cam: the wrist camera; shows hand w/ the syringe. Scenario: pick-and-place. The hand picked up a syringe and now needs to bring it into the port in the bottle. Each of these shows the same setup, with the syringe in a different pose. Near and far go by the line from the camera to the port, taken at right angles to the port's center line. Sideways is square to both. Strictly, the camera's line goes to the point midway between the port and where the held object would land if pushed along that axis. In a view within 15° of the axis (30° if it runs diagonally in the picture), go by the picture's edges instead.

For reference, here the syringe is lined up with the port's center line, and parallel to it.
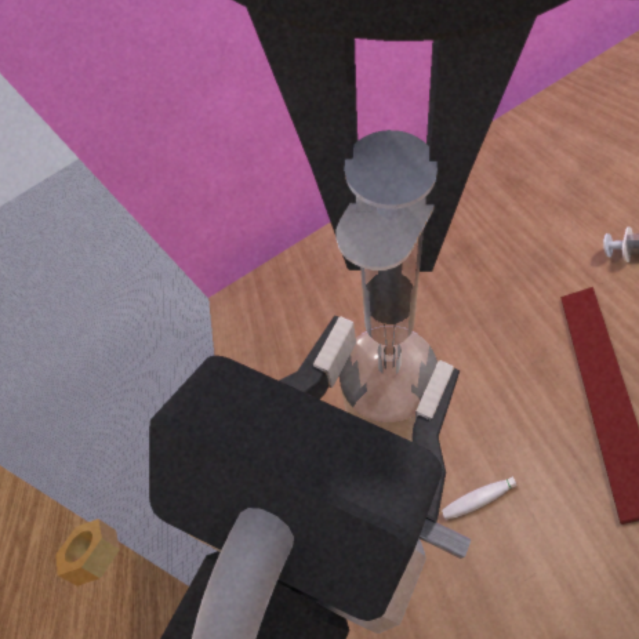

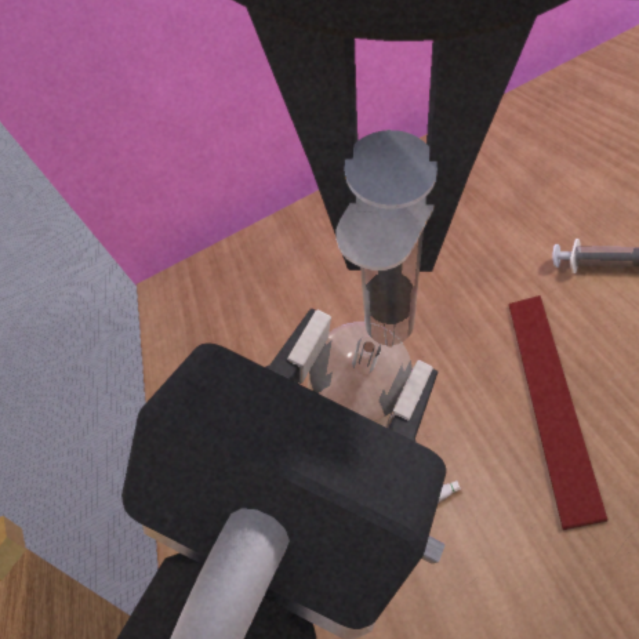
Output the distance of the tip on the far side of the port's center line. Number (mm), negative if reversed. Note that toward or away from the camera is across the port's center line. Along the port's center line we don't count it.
3.5

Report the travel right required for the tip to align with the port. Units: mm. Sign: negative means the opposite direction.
-6.1
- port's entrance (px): (368, 347)

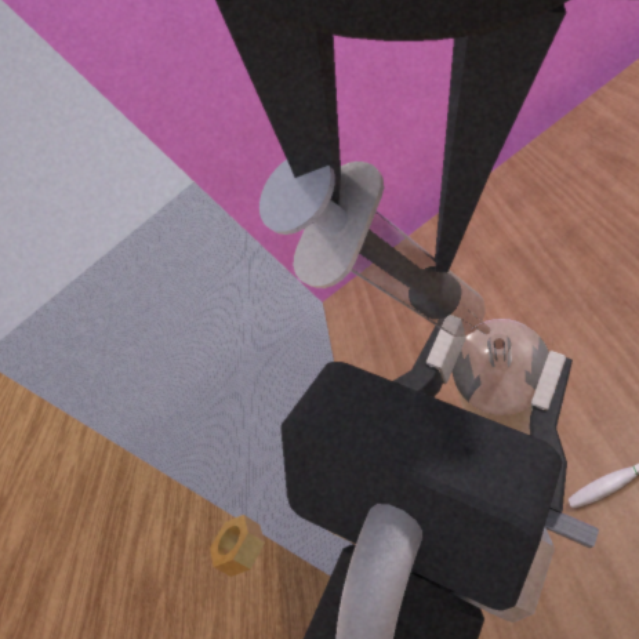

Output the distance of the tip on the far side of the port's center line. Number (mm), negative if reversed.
0.0

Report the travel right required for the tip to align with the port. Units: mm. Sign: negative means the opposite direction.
3.7
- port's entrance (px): (499, 343)

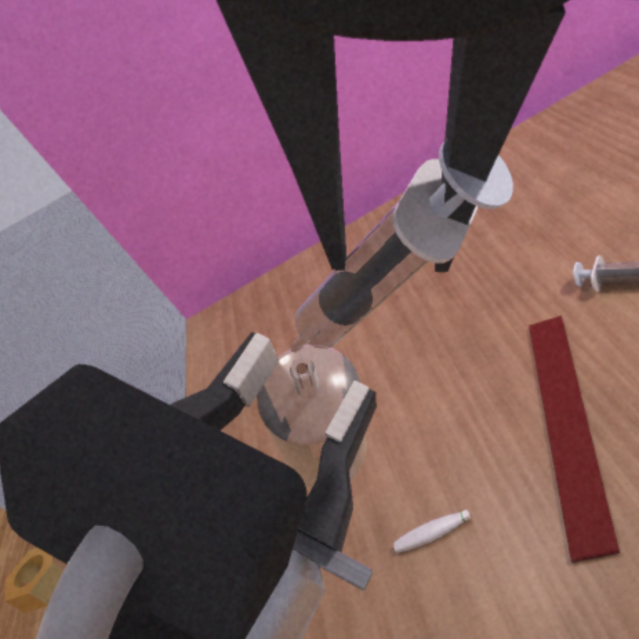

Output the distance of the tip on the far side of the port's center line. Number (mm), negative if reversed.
2.4

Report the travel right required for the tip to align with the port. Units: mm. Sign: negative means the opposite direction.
0.4
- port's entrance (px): (302, 368)

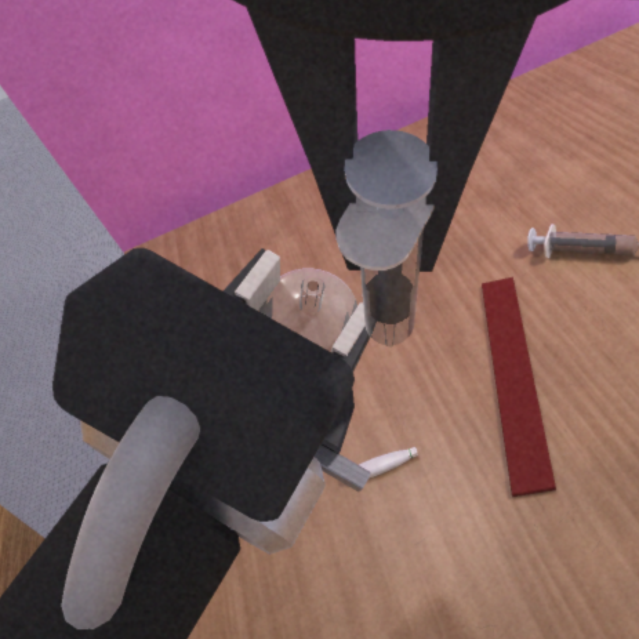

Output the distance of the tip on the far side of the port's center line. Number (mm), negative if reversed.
-14.9

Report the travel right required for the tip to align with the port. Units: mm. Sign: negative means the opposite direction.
-30.4
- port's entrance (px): (313, 286)

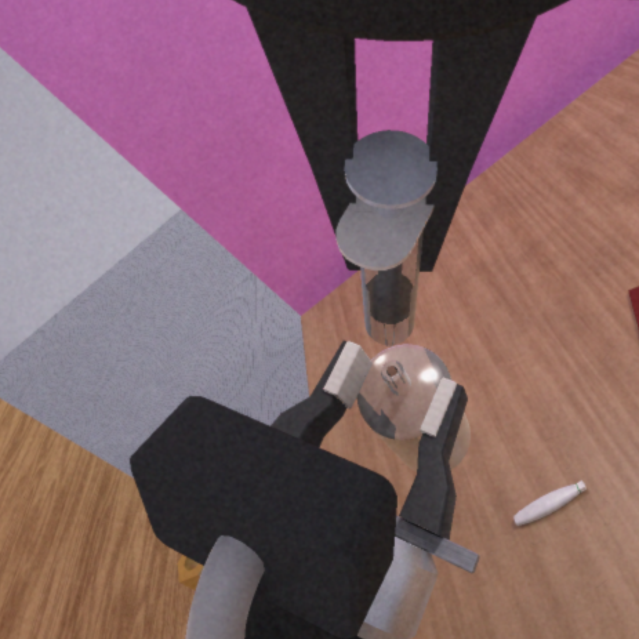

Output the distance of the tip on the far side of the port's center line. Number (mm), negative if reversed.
2.2

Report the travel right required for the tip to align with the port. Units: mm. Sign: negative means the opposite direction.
-4.2
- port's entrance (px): (391, 371)

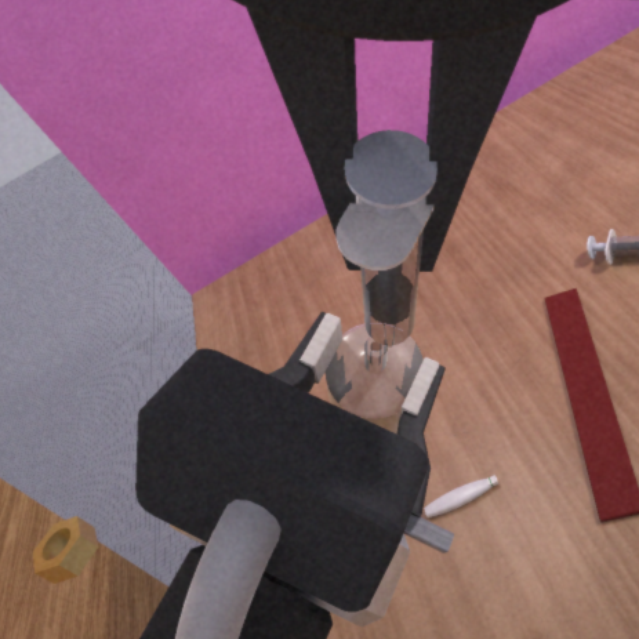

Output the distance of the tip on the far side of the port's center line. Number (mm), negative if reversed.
-1.6

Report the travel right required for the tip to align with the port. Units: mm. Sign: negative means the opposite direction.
-4.5
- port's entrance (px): (376, 346)

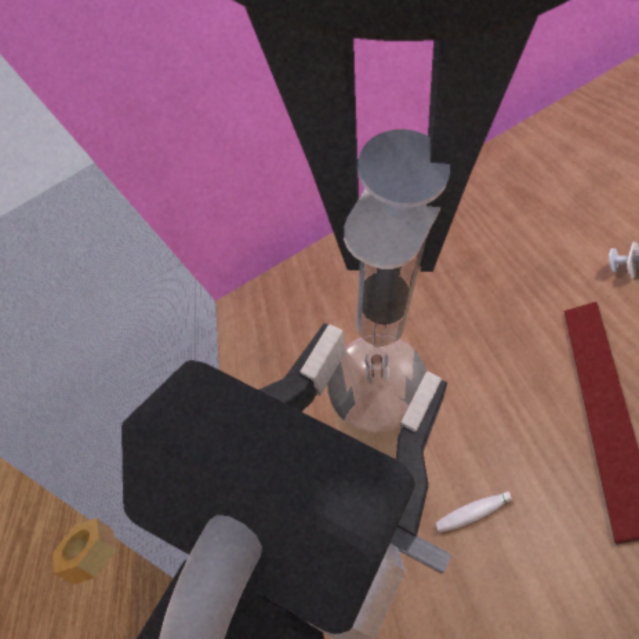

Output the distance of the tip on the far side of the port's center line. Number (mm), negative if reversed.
2.6

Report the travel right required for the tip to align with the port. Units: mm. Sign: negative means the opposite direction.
-0.6
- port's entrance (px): (376, 359)
